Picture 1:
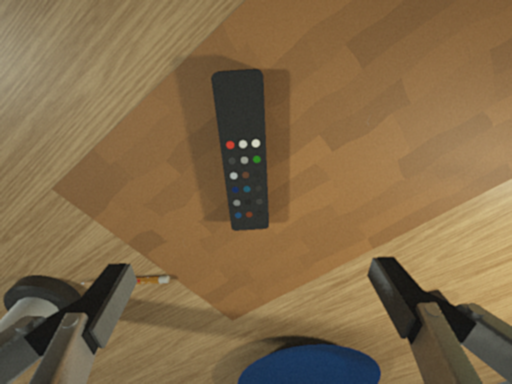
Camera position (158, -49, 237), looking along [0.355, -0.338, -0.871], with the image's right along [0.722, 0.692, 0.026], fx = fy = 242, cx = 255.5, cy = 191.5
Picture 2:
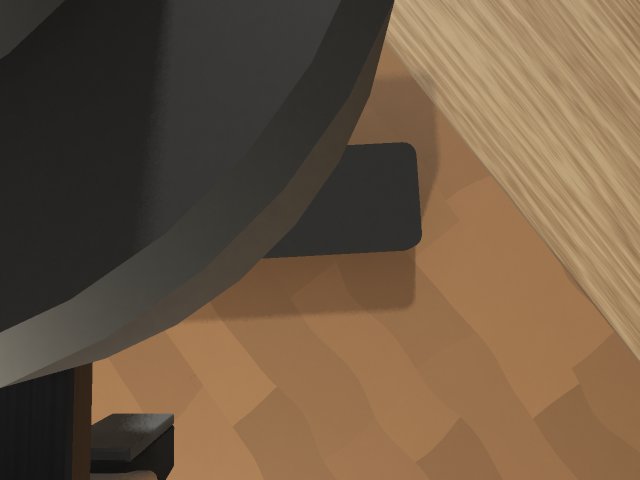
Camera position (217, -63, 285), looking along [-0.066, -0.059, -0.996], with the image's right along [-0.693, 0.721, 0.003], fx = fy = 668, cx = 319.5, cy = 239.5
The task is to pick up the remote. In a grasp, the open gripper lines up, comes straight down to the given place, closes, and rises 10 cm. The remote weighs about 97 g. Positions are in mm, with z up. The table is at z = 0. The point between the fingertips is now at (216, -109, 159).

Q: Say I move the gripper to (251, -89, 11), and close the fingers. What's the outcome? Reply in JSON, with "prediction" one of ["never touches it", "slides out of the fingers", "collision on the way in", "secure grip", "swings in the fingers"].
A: {"prediction": "collision on the way in"}

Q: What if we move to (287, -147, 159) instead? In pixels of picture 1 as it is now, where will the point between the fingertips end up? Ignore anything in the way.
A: (293, 358)

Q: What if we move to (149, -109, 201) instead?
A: (13, 268)

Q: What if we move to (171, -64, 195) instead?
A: (245, 175)
